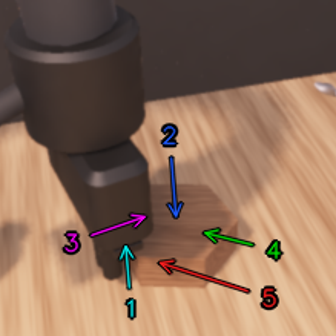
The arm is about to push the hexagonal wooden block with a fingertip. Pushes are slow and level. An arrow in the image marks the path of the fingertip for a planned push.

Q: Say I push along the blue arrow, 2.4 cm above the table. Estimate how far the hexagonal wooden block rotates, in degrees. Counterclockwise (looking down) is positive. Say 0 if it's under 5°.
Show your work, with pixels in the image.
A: The push goes from (171, 157) to (176, 216).
In the image, it goes mostly down.
The center of mass is at (175, 233). Projected to the push's height, it's at (175, 224).
The push's line passes through the center of mass.
Pushing down, through the center of mass, slides it with almost no turn.
Answer: 0
